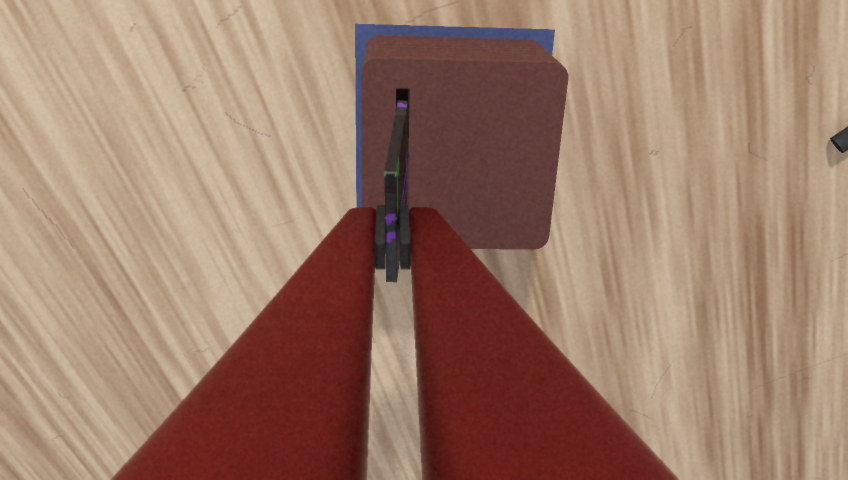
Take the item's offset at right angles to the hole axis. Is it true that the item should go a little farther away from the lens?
Yes

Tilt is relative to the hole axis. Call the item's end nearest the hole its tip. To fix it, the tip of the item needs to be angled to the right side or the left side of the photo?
It needs to be angled to the left side.

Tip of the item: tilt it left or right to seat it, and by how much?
Left by 5.2°

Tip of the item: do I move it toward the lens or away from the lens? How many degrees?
Away from the lens, 8.1°

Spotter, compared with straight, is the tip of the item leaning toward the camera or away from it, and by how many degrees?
Toward the camera, 8.1°
